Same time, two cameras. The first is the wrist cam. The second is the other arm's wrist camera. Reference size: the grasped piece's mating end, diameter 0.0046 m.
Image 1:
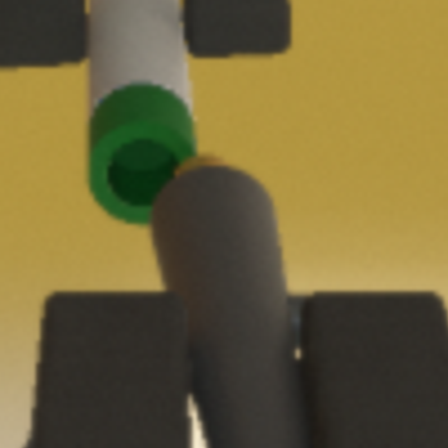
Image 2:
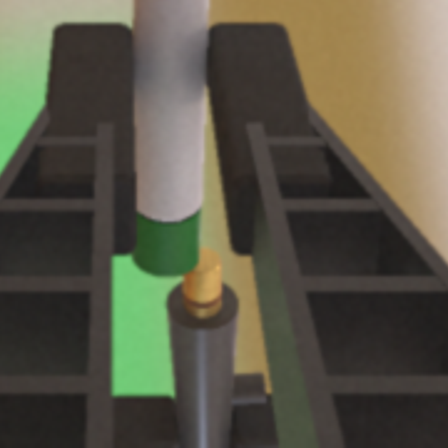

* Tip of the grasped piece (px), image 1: [204, 182]
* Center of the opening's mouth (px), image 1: [143, 174]
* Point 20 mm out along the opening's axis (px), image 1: [151, 305]
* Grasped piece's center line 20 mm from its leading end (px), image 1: [232, 320]
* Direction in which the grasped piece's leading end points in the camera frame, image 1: [-0.05, -0.33, 0.94]
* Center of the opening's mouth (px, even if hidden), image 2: [165, 254]
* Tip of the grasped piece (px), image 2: [201, 259]
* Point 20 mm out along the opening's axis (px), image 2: [163, 387]
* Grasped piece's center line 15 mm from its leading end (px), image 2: [203, 358]
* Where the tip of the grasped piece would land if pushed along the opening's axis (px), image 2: [202, 252]
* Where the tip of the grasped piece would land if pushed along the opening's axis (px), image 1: [203, 175]
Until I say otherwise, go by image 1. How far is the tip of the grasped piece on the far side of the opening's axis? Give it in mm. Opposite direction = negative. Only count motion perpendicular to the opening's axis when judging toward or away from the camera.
0.6
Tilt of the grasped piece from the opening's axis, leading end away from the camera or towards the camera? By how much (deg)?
1.2° towards
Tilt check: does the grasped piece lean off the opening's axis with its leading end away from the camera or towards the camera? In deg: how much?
1.2° towards
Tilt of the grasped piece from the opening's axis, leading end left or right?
Left
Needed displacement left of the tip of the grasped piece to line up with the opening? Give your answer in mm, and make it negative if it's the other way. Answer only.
4.3
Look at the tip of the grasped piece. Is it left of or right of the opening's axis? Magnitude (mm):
4.3 mm right
